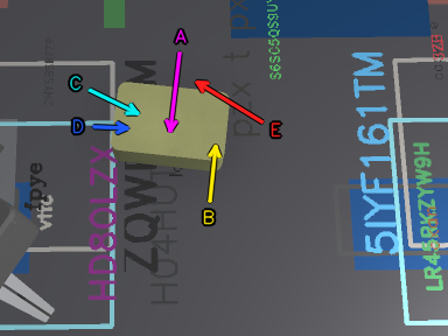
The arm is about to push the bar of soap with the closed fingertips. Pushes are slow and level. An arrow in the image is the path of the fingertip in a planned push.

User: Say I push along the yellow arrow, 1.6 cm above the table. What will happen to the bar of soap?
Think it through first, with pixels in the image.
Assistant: The push goes from (209, 201) to (215, 146).
In the image, it goes mostly up.
The center of mass is at (170, 127).
The push's line passes right of the center of mass.
Pushing up, right of the center of mass, turns it counterclockwise.
Answer: It slides, and turns counterclockwise by about 20° (seen from above).
